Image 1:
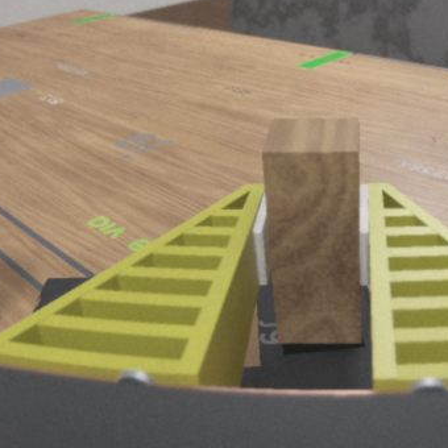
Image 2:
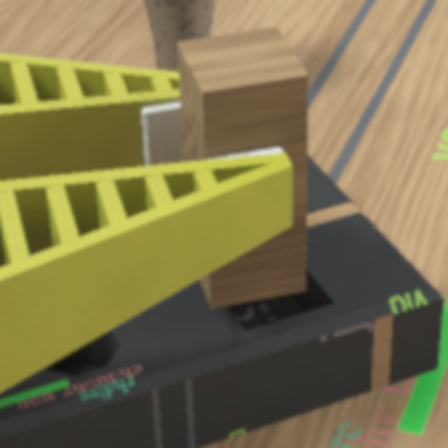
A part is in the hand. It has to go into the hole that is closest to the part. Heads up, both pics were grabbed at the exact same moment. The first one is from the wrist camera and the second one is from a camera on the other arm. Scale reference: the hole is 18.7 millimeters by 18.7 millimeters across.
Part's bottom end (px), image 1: (321, 318)
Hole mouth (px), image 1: (320, 326)
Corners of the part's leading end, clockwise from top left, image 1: (285, 295), (361, 295), (361, 343), (277, 342)
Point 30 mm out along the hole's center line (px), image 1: (314, 219)
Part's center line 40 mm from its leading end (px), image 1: (314, 160)
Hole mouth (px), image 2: (269, 289)
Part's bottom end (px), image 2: (245, 270)
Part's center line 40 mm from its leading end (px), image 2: (241, 87)
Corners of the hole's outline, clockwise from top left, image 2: (205, 275), (290, 250), (335, 303), (245, 331)
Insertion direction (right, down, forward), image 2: [0.07, 0.81, 0.58]
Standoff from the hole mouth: 6.3 mm
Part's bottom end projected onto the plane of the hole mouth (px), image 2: (246, 296)
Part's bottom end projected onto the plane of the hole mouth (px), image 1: (322, 339)
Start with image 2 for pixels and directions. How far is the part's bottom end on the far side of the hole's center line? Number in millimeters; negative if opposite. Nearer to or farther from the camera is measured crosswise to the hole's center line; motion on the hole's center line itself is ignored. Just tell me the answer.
-2.1
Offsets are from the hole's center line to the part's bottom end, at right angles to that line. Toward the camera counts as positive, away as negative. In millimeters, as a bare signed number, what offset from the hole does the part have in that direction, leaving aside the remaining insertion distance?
2.1
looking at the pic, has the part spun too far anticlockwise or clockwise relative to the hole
clockwise
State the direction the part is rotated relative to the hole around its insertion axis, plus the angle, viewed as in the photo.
clockwise, 10°
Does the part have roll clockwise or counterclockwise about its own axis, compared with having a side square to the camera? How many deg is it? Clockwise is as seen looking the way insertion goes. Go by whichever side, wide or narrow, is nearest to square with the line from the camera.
Counterclockwise, 15°
